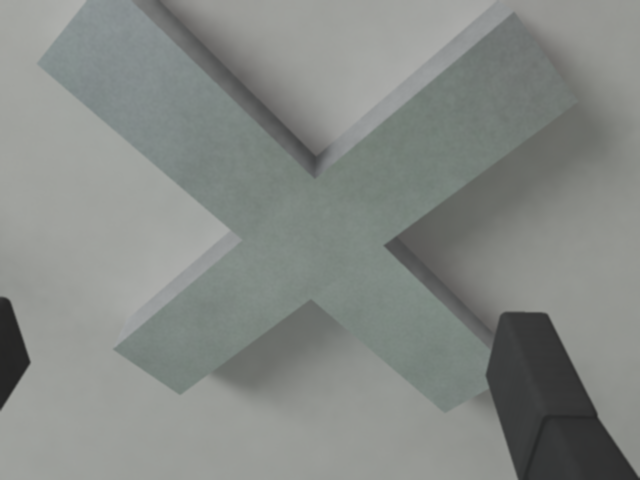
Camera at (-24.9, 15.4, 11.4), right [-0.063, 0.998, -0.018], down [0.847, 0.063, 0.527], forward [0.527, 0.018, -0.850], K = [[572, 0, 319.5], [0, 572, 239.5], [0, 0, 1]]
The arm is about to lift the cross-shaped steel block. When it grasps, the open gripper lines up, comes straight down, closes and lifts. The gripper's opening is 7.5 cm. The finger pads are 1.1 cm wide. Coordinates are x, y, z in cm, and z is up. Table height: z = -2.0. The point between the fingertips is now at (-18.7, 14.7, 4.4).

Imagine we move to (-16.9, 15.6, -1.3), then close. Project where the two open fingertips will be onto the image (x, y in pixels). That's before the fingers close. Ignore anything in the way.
(174, 240) and (461, 248)

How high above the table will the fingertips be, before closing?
0.7 cm

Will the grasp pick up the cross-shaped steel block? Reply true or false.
true

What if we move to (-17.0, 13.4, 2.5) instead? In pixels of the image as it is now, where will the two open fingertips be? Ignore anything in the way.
(21, 327) and (387, 338)

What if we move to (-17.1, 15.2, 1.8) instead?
(118, 306) and (468, 317)

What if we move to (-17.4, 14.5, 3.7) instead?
(42, 358) and (454, 370)

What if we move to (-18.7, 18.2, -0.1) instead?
(267, 208) and (596, 217)

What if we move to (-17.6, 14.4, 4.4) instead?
(17, 377) and (459, 390)
